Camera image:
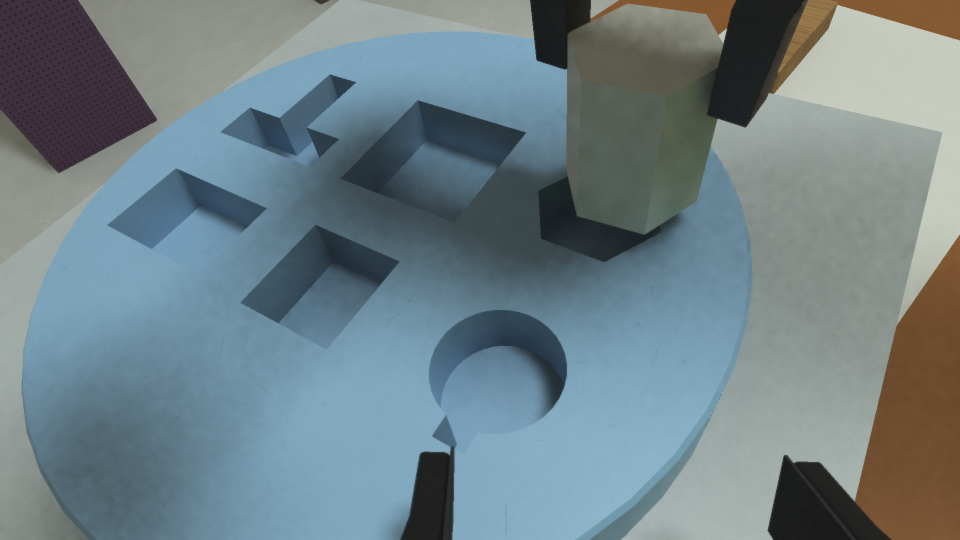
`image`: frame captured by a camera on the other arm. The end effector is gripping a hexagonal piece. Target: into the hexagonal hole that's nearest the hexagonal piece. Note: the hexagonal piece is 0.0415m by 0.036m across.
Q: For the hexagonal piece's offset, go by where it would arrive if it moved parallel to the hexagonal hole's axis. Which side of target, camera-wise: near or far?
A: Far.
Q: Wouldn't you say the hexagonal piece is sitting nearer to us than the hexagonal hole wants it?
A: No
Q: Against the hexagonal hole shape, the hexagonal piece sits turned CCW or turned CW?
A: CCW
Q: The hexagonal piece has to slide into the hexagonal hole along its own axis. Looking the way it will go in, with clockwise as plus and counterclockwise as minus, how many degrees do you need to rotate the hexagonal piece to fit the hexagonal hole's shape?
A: +5°
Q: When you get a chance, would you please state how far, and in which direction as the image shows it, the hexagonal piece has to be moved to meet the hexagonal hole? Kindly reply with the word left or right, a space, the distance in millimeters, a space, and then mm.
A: left 9.1 mm
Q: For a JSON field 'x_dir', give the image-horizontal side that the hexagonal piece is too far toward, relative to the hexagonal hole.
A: right
